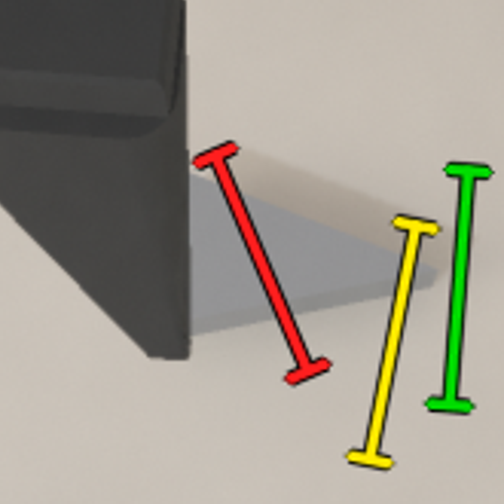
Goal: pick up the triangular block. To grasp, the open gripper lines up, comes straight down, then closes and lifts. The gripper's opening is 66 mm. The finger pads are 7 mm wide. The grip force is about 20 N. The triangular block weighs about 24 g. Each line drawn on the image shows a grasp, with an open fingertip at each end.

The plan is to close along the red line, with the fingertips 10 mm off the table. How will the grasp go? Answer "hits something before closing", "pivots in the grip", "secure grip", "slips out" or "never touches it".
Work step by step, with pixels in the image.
Open fingertips: [215, 155] and [307, 371]
Way in: clear.
The fingers overlap it by 8 mm from their tips.
They meet a corner or a slope.
That's too steep for friction to hold.
Answer: slips out
